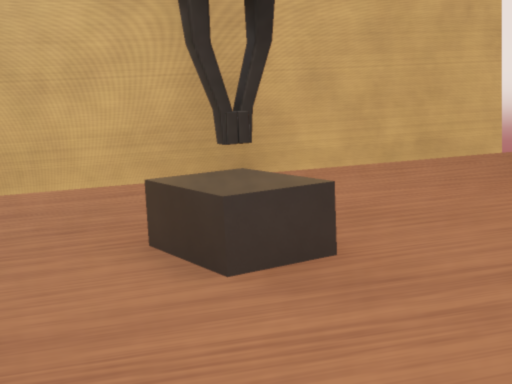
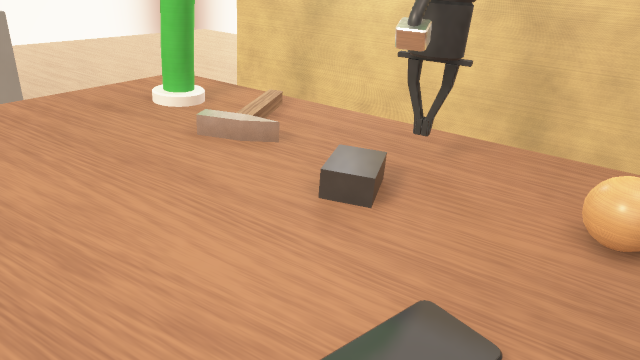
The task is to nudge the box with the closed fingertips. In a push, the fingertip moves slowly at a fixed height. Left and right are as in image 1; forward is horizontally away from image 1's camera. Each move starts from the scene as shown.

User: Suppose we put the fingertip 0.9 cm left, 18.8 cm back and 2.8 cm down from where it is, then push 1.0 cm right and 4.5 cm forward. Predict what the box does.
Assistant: It slides, and turns counterclockwise by about 20° (seen from above).

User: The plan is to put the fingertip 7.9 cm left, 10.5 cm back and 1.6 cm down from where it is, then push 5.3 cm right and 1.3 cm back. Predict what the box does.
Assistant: It slides, and turns clockwise by about 15° (seen from above).

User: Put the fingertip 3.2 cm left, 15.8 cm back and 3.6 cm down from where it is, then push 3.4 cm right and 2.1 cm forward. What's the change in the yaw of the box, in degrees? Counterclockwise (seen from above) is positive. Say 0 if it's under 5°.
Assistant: 13

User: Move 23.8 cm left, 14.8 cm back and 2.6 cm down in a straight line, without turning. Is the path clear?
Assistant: No

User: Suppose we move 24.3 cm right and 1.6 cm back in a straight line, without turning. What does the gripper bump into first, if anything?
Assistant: The ball

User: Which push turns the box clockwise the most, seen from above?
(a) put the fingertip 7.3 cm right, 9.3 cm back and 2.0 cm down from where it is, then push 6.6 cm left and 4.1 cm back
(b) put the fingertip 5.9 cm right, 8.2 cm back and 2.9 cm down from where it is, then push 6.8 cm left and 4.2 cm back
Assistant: (a)
